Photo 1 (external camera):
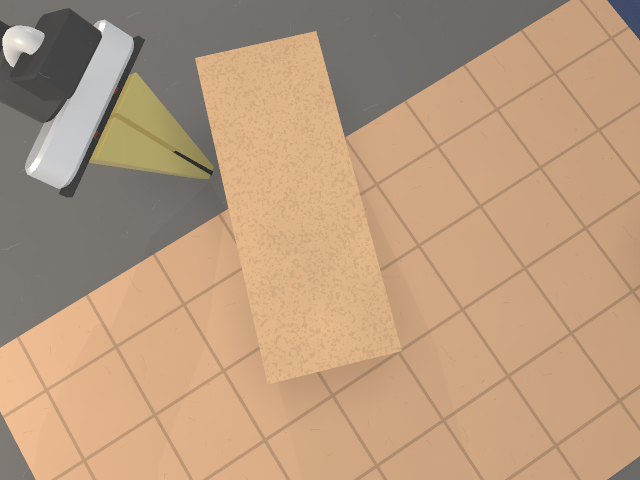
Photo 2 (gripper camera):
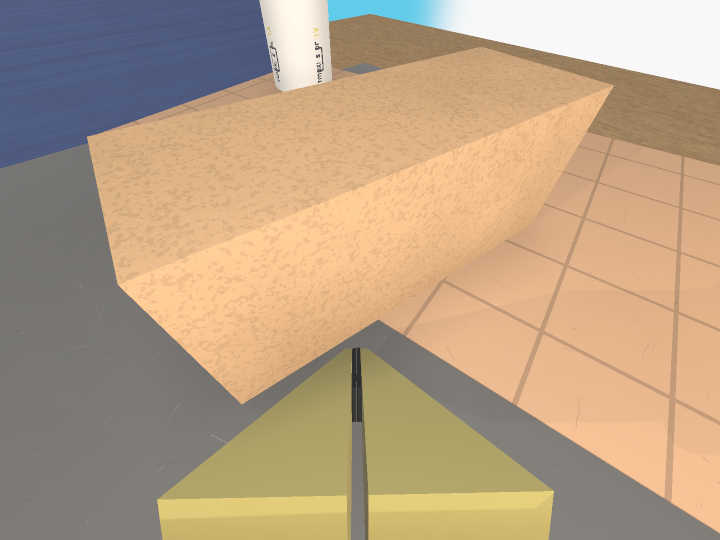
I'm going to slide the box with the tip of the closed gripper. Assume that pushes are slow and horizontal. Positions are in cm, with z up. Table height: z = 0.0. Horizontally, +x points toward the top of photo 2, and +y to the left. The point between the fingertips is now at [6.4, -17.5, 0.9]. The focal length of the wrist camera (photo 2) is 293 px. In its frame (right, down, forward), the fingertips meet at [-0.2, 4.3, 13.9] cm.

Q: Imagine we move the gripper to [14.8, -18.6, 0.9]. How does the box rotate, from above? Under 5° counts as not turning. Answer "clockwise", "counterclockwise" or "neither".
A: clockwise

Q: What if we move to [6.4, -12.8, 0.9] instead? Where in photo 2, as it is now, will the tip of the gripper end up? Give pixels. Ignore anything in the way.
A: [255, 360]
